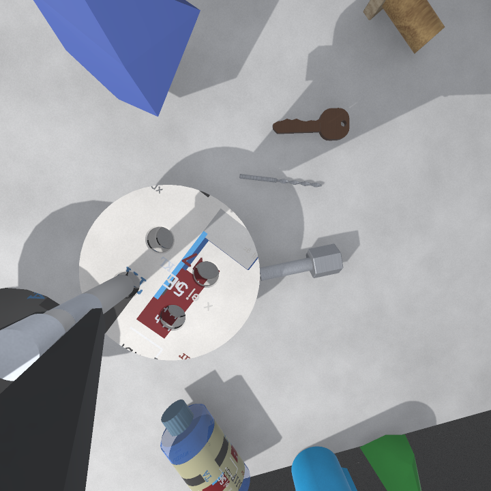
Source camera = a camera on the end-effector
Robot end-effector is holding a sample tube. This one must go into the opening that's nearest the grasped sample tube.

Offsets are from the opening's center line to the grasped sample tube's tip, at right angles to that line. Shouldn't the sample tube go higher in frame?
No
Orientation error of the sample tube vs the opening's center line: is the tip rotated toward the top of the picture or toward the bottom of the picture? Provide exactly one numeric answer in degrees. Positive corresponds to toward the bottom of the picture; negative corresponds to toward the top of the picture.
0.0
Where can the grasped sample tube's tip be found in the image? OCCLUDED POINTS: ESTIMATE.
(123, 285)
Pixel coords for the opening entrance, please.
(126, 284)
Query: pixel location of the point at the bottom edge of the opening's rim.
(126, 297)
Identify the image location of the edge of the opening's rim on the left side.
(113, 284)
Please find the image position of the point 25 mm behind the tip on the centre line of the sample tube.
(102, 298)
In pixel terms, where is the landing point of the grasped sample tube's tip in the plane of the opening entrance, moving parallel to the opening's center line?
(126, 282)
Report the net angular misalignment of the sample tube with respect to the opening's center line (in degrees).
0.0
